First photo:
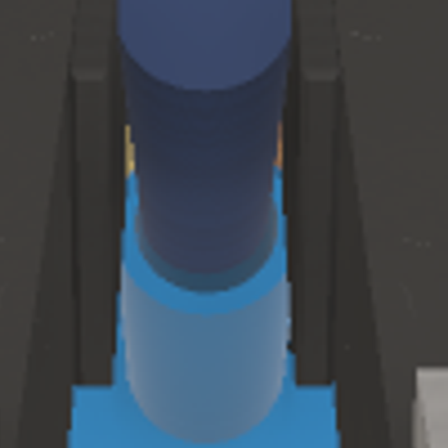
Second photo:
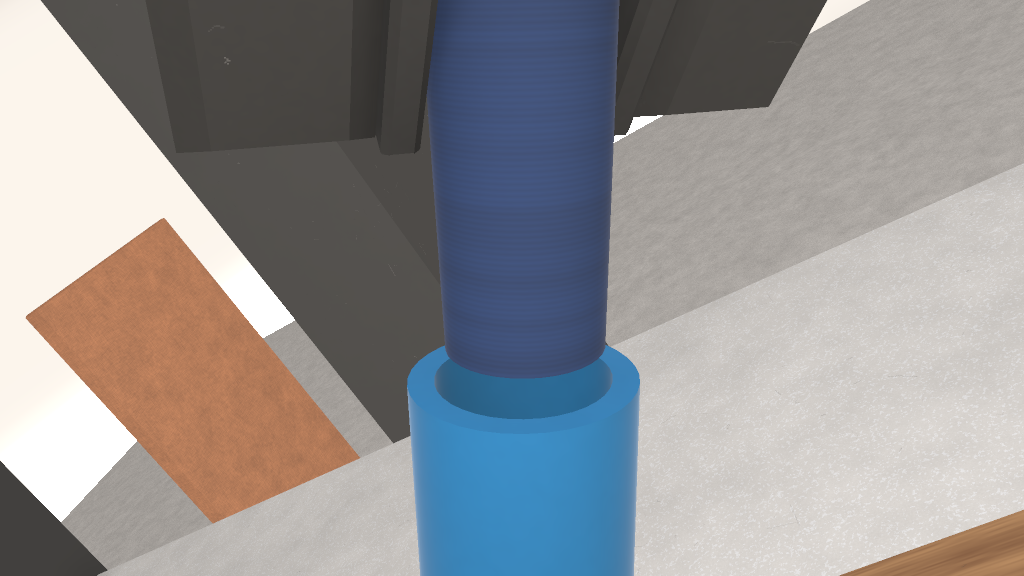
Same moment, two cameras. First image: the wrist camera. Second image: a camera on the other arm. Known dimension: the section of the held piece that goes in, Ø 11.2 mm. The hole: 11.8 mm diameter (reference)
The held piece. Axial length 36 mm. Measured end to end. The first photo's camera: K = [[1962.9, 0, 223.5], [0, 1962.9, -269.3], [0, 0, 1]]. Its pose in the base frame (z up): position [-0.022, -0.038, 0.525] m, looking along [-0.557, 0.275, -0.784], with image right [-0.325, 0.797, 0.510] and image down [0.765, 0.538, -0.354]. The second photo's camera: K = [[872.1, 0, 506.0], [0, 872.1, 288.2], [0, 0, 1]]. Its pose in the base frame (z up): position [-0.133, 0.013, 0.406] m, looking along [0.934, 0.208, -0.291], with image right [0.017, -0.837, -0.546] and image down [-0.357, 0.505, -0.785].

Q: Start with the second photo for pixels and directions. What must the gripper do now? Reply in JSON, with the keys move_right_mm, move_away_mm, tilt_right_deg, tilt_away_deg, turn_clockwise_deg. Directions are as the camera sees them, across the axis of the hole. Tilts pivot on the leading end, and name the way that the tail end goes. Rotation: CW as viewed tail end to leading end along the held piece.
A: {"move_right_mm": -0.2, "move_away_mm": 0.0, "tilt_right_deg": 0, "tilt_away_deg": 0, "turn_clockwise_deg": 0}
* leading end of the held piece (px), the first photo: [204, 211]
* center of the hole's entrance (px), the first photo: [206, 222]
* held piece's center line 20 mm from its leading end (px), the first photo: [204, 109]
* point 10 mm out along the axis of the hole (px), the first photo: [206, 175]
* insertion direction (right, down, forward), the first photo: [-0.01, 0.57, 0.82]
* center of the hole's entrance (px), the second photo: [523, 376]
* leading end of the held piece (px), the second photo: [525, 343]
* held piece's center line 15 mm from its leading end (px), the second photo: [521, 112]
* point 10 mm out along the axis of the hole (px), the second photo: [520, 231]
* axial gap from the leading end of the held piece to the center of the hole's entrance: 2.4 mm
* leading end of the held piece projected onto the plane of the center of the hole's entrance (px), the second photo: [525, 375]
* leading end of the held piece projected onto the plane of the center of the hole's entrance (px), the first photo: [204, 222]
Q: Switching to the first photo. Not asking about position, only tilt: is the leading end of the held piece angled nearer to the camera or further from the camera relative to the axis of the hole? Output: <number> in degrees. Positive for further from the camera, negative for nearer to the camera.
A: 0
